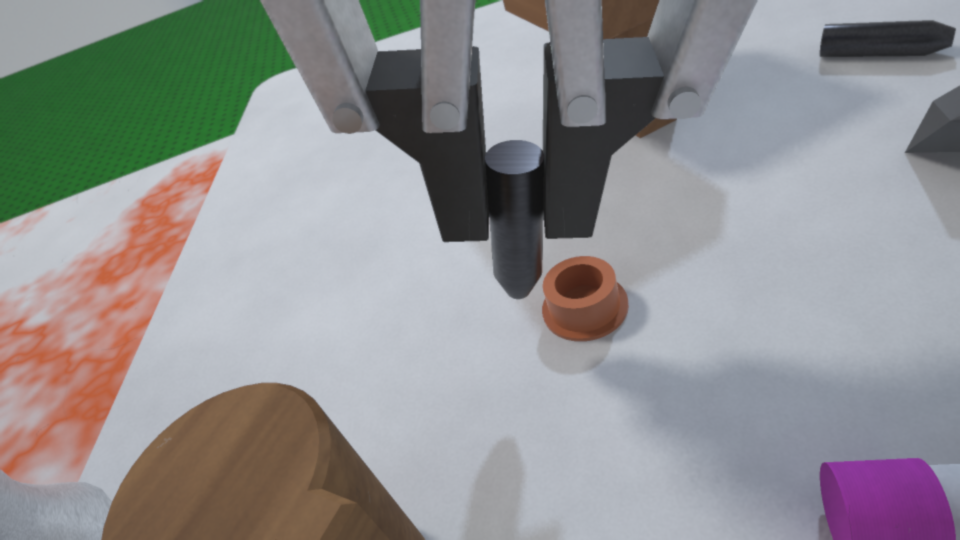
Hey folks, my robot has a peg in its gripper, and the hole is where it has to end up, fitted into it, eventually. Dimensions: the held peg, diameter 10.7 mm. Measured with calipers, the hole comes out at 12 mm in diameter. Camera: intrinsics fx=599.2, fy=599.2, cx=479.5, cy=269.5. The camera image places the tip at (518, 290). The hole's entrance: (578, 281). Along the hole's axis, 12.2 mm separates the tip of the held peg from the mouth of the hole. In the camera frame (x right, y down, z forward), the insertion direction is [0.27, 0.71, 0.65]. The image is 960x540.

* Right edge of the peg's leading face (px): (530, 288)
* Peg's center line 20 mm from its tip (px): (516, 222)
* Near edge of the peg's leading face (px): (520, 299)
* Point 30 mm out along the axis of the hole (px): (555, 183)
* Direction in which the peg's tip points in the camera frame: [0.07, 0.70, 0.71]
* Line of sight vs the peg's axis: 42.6 degrees
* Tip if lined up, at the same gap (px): (569, 244)
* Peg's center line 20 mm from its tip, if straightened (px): (495, 222)
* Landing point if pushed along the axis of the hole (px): (530, 325)
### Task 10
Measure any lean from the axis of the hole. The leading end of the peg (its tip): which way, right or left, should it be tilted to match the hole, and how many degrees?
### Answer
Right, 11.7°
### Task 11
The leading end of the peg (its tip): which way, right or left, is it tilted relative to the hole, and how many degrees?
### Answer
Left, 11.7°
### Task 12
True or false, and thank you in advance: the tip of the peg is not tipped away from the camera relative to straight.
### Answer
False
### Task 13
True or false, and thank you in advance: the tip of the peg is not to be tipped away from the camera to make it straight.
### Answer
True
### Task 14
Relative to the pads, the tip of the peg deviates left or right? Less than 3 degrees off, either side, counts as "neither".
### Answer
neither
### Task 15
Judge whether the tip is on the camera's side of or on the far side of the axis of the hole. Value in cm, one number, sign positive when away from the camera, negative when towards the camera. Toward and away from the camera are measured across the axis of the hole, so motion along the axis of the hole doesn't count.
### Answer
-1.02
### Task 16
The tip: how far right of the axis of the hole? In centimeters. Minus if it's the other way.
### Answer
-1.41
